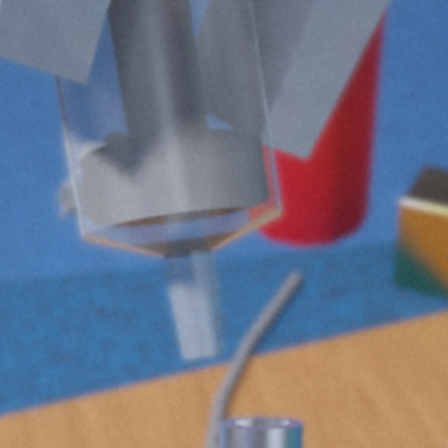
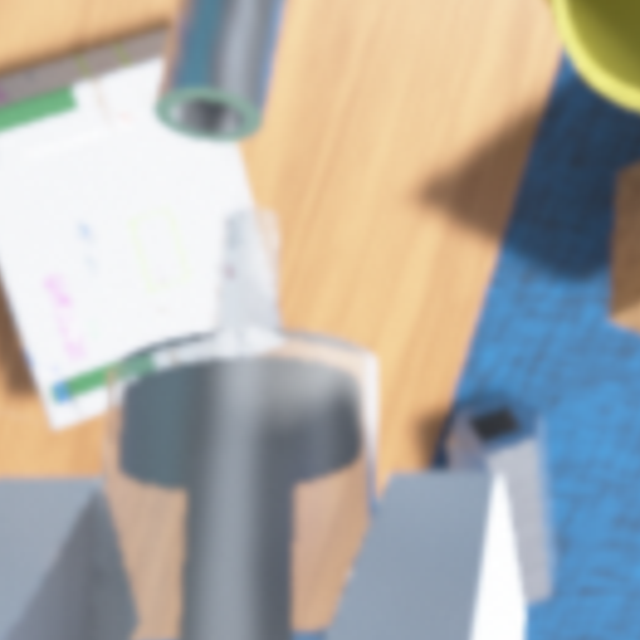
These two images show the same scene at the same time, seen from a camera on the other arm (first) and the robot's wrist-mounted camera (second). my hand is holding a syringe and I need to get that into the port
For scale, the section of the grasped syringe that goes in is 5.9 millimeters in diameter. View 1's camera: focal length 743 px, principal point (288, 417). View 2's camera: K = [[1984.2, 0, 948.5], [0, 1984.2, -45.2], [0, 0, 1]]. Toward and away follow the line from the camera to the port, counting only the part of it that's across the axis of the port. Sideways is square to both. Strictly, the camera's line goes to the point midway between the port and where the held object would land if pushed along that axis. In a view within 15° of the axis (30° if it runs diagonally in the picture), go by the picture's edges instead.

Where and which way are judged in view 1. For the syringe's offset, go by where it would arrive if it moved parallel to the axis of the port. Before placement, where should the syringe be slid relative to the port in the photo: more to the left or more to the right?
It should be slid more to the right.
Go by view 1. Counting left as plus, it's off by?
6.6 mm
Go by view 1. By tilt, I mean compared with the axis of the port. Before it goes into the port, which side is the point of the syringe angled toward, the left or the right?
It's angled toward the right.
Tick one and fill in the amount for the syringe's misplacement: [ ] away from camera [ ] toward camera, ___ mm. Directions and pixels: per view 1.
Away from camera, 1.8 mm
